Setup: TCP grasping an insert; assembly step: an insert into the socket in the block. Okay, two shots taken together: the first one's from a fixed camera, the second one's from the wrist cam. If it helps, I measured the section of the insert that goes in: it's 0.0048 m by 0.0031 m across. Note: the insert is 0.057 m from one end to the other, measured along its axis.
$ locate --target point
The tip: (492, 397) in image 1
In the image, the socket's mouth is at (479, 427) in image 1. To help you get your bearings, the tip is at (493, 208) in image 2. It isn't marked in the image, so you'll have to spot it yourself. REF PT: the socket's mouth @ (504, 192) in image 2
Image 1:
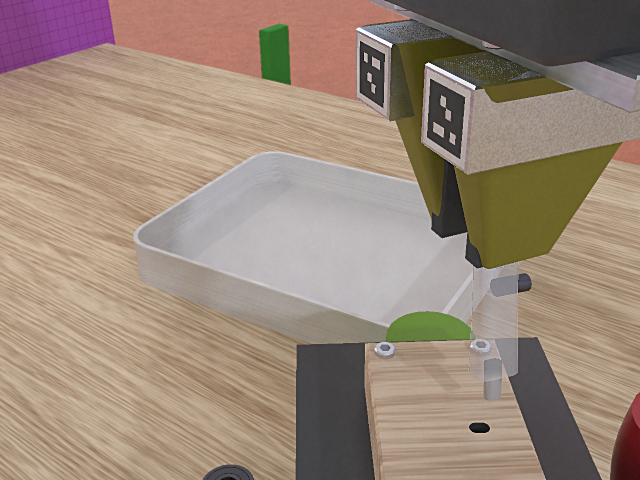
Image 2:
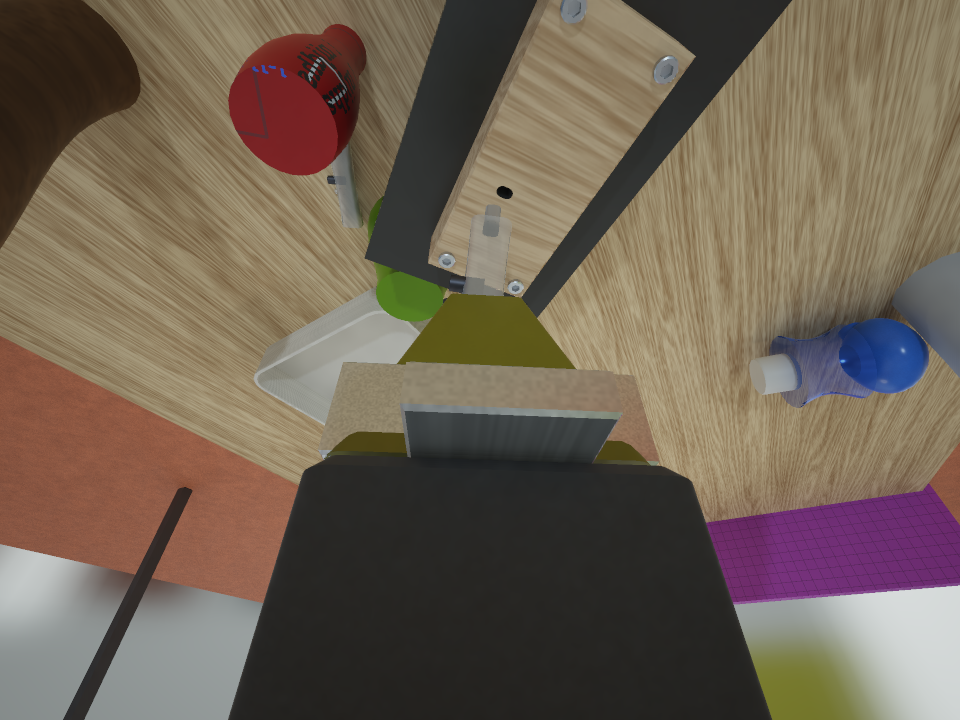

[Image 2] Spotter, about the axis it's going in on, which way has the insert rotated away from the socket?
Counterclockwise

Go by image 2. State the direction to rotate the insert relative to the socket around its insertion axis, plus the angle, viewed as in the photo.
clockwise, 20.9°

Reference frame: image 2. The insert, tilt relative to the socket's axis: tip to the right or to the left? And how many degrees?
6.7° right

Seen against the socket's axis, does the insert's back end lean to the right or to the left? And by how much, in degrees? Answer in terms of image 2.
6.7° left

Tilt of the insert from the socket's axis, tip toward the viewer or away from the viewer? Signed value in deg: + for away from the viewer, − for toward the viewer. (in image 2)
-13.4

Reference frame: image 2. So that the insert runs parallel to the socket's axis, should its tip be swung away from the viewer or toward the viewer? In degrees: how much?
13.4° away
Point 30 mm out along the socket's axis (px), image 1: (490, 336)
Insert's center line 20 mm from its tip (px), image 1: (494, 324)
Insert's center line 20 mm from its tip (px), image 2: (487, 259)
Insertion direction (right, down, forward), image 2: [0.00, -0.75, 0.66]
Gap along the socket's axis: 8.4 mm
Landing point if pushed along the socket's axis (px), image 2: (493, 194)
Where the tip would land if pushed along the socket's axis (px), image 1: (489, 421)
